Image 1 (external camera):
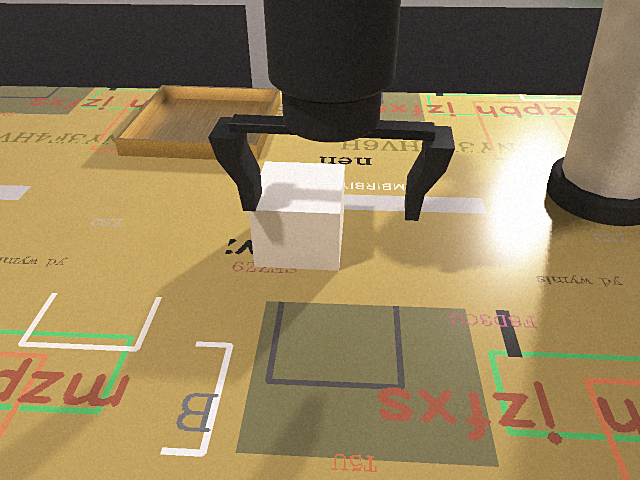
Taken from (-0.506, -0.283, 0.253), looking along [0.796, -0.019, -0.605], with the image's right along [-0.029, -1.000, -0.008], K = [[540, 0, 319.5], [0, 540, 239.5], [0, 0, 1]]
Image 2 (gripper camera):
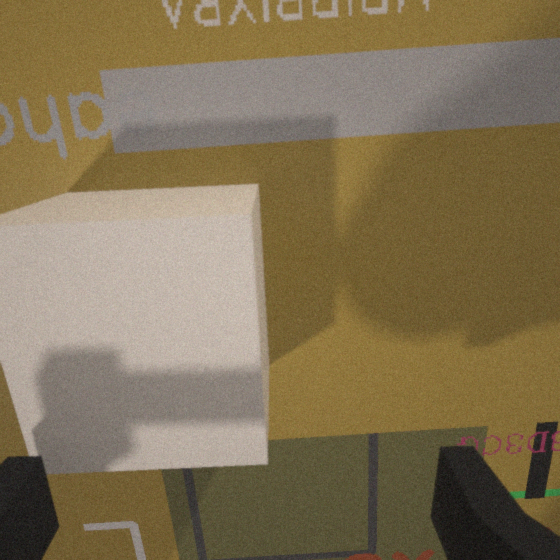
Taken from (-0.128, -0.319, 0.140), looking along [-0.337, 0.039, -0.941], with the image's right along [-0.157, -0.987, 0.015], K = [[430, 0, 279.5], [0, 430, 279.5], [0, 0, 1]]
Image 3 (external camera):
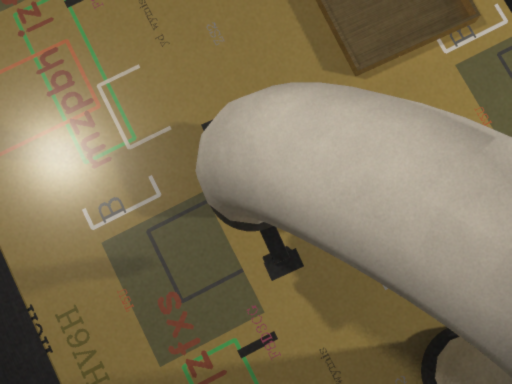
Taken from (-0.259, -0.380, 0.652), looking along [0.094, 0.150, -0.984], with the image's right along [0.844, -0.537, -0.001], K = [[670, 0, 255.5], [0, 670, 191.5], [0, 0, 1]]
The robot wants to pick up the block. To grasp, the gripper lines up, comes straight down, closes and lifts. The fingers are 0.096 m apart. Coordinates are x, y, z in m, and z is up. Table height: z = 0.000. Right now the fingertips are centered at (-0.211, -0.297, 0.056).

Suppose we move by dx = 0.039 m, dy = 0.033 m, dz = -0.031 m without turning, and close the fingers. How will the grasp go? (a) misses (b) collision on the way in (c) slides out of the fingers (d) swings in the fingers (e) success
e

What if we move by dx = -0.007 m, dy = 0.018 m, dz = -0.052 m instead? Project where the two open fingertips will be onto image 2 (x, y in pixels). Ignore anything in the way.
(79, 400) and (338, 394)

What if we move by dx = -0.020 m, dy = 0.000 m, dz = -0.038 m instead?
(123, 447) and (398, 441)
